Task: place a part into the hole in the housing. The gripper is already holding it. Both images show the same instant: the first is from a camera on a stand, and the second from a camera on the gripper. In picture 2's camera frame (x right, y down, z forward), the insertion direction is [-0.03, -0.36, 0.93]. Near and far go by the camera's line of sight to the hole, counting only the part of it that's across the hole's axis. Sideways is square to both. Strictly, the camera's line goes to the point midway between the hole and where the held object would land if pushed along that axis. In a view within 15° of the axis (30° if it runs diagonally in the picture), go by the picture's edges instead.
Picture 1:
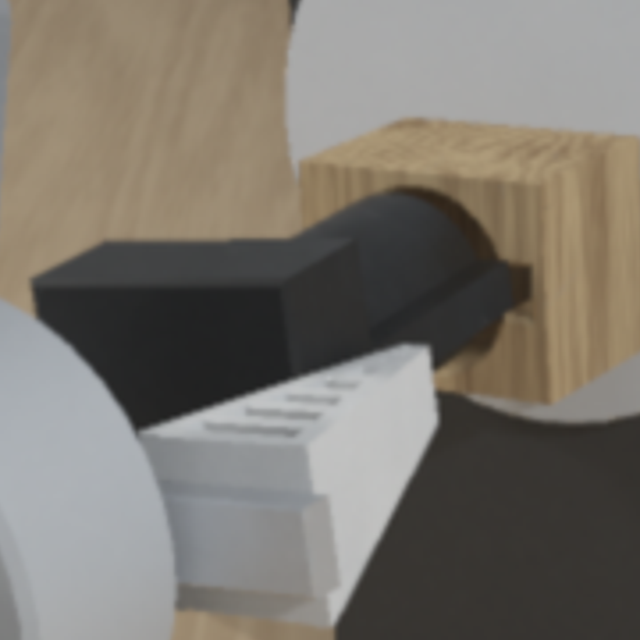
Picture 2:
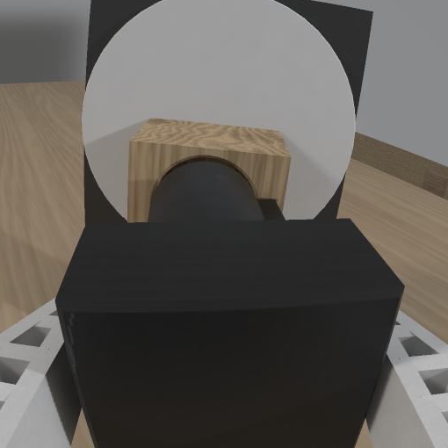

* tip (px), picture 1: (401, 281)
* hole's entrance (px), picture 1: (421, 281)
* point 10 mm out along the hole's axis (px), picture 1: (390, 296)
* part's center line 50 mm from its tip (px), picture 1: (262, 369)
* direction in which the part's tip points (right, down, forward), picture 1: [0.45, -0.27, 0.85]
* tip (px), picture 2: (203, 211)
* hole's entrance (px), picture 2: (204, 208)
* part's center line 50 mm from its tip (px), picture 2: (217, 313)
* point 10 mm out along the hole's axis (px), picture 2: (202, 221)
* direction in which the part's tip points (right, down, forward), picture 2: [-0.14, -0.37, 0.92]
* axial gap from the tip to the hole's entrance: 6.3 mm
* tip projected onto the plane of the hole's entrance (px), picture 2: (204, 203)
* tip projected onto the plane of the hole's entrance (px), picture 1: (421, 272)

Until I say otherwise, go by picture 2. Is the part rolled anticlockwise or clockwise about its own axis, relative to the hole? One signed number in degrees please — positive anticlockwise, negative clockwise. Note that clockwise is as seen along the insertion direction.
4

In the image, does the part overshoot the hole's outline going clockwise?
No.

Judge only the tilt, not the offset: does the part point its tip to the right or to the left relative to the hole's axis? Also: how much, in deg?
left, 7 deg

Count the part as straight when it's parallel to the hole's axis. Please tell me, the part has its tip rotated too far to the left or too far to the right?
Too far to the left.

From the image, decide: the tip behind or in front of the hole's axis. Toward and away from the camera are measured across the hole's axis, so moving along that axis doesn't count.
in front

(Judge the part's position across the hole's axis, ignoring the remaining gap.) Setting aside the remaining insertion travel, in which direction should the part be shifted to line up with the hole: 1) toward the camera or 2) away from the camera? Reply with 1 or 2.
2

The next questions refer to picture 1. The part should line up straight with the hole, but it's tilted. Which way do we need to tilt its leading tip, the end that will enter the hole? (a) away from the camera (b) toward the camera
b

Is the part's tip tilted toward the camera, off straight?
No.
